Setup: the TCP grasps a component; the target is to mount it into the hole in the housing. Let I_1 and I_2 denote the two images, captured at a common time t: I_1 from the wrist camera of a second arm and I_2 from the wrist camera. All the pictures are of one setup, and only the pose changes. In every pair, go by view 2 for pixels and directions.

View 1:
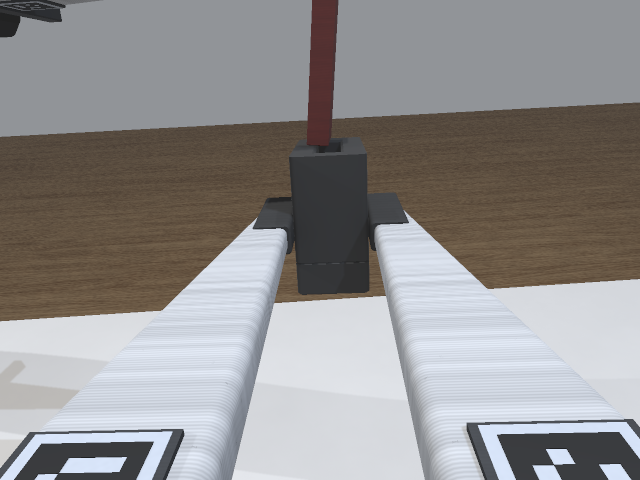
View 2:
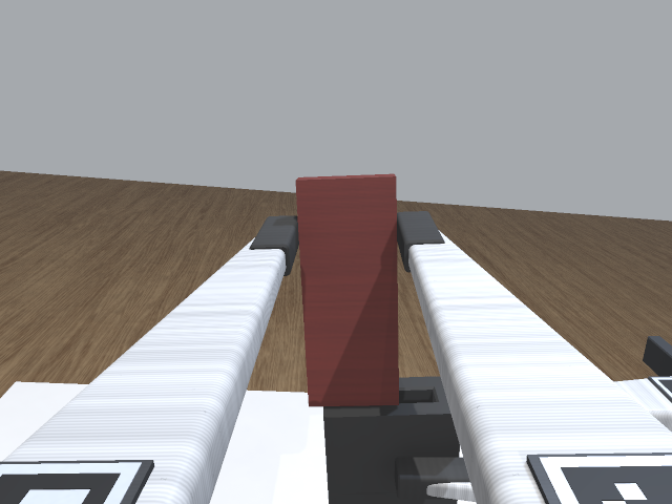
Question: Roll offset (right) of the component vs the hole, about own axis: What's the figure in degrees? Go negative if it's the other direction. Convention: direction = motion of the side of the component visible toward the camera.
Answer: -1
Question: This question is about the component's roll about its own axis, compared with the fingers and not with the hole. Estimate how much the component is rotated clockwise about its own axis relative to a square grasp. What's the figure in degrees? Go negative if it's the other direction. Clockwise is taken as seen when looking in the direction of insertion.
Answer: 0
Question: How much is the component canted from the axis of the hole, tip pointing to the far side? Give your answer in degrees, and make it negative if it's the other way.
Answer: -6
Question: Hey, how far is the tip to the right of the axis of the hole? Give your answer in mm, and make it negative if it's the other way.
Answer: -11.1
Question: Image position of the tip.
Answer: (353, 401)
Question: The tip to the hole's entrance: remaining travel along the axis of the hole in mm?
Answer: 0.4 mm

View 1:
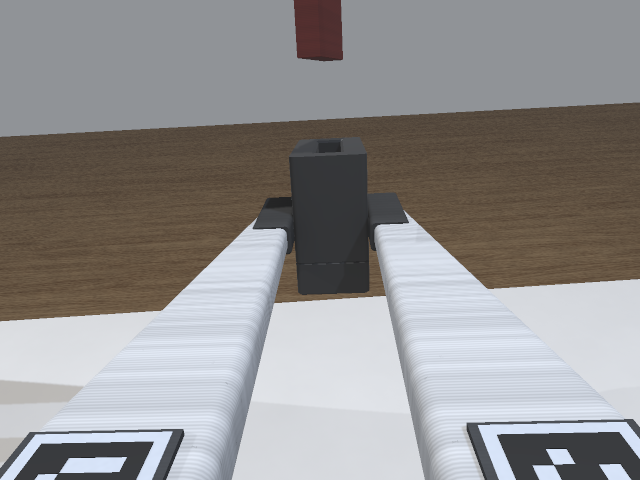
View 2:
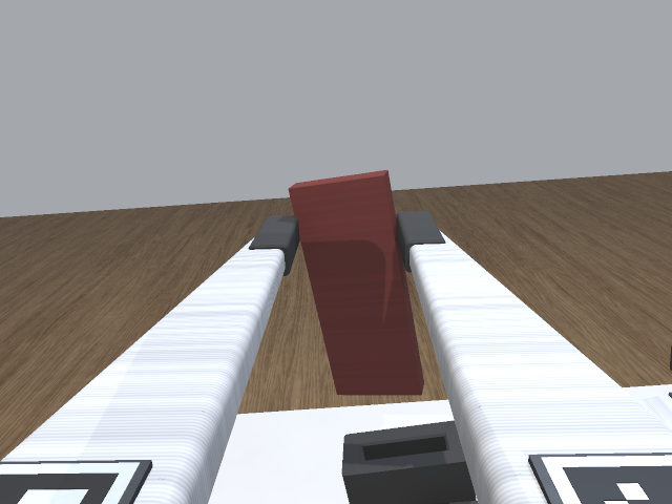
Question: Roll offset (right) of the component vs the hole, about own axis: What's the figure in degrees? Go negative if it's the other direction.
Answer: -13
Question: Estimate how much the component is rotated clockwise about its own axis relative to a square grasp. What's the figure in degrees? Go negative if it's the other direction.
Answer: 15
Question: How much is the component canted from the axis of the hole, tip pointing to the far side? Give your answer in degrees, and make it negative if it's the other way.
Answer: 0
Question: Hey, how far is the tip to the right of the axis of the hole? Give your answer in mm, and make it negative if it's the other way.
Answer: -3.7
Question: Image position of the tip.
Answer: (380, 389)
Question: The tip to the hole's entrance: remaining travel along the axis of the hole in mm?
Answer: 23.8 mm

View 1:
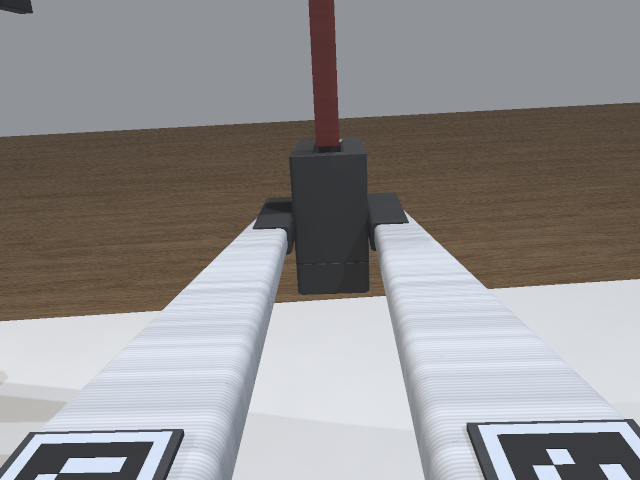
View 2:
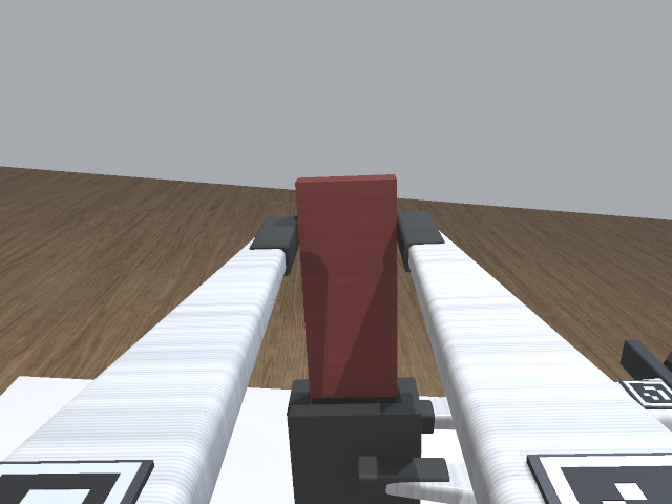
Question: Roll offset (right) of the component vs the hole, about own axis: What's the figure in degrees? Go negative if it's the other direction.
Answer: 0
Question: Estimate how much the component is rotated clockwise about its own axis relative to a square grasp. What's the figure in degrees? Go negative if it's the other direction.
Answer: 0
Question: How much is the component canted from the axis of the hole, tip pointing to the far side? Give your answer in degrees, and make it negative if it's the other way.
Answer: 0
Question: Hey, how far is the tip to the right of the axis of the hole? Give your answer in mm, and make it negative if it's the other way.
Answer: 0.0
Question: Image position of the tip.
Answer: (353, 392)
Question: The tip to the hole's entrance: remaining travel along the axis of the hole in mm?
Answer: 1.4 mm

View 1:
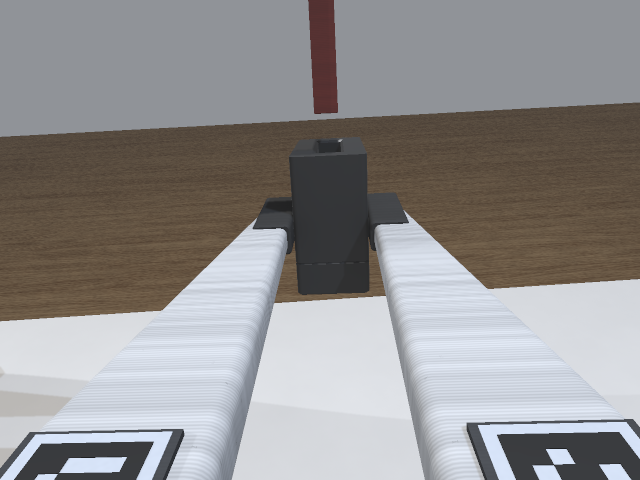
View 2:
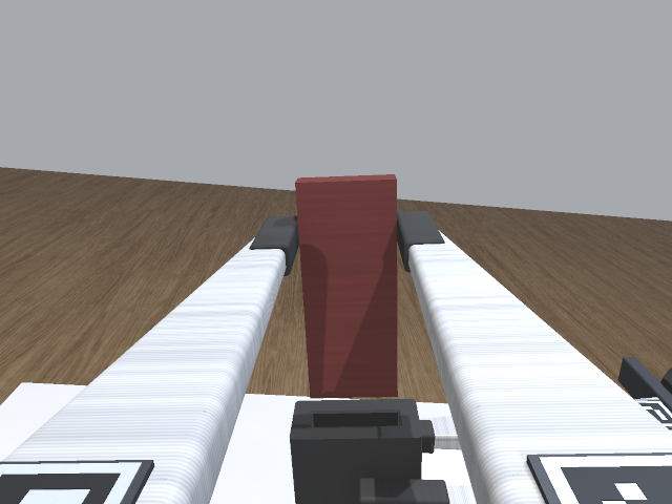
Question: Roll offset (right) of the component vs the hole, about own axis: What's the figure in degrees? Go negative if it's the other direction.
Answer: 0
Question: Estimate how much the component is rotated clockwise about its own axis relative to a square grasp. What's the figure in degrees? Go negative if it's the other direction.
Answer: 0
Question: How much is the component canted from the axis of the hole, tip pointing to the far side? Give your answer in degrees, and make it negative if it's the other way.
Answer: 0
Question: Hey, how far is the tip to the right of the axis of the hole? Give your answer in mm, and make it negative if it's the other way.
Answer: -0.2
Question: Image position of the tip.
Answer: (353, 392)
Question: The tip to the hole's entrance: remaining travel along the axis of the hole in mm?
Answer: 9.9 mm

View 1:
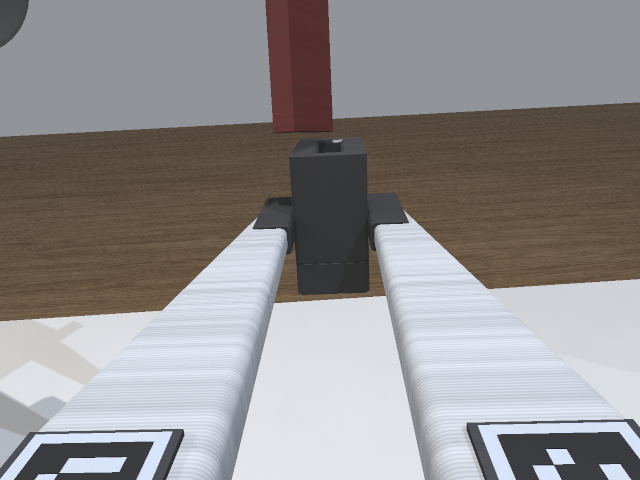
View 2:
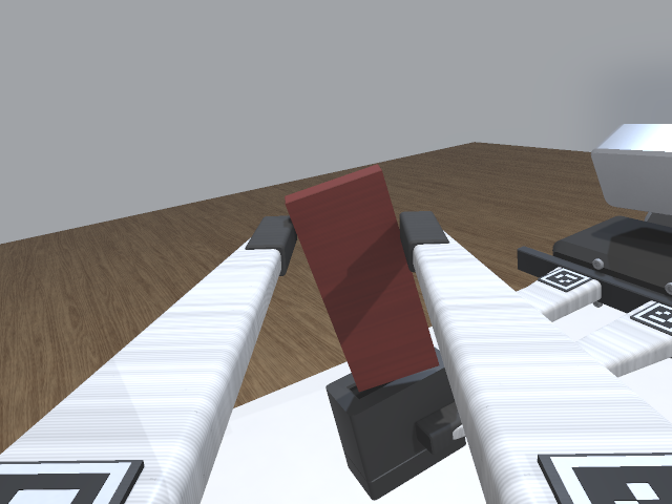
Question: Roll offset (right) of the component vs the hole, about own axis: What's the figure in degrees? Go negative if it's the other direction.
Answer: -21
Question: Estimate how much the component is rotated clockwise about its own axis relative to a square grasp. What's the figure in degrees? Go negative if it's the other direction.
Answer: -8
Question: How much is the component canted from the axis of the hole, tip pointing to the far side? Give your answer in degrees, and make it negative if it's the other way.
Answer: 3
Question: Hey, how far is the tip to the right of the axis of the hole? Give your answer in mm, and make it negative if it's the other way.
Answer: 2.7
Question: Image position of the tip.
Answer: (397, 373)
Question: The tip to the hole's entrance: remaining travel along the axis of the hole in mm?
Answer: 4.2 mm

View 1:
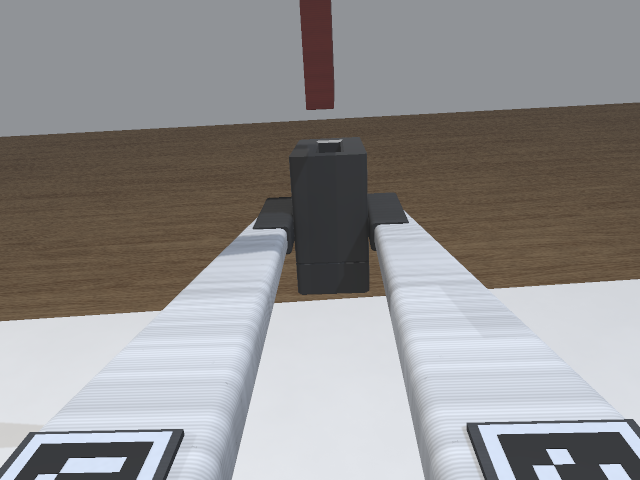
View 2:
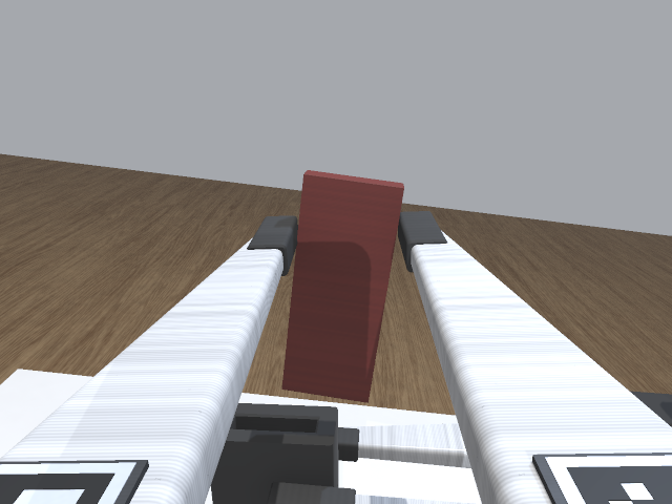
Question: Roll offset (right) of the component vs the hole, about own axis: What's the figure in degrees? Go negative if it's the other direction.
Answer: 0
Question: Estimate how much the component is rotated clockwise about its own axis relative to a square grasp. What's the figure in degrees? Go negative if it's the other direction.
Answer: 3
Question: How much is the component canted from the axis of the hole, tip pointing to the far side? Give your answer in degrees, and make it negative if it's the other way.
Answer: 1
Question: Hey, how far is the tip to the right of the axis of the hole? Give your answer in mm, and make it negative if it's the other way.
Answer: 17.1
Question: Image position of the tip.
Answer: (325, 390)
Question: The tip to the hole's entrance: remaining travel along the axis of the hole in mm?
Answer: 13.5 mm
